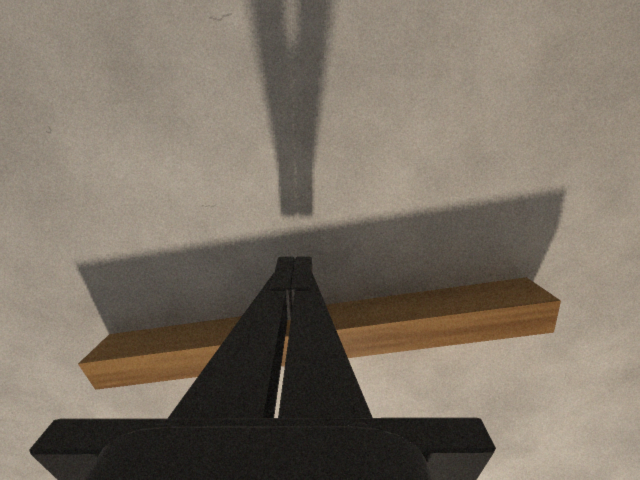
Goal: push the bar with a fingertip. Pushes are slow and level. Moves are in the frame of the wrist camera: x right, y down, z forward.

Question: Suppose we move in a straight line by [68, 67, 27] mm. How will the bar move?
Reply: It slides, and turns clockwise by about 25° (seen from above).
